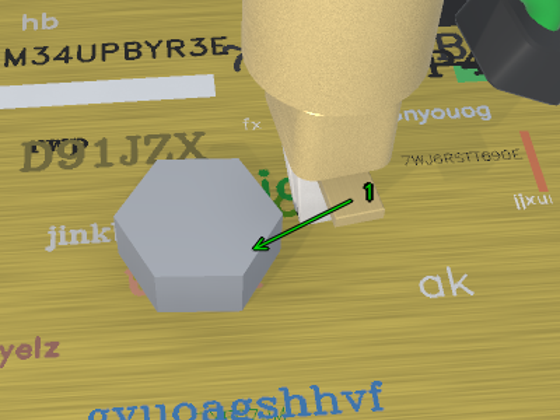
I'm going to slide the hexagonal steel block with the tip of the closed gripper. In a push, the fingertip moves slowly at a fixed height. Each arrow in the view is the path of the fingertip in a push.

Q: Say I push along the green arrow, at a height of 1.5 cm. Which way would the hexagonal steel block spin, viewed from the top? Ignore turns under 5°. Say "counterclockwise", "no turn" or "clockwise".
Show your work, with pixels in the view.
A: The push goes from (350, 200) to (254, 248).
In the view, it goes mostly left.
The center of mass is at (198, 234).
The push's line passes below the center of mass.
Pushing left, below the center of mass, turns it clockwise.
Answer: clockwise
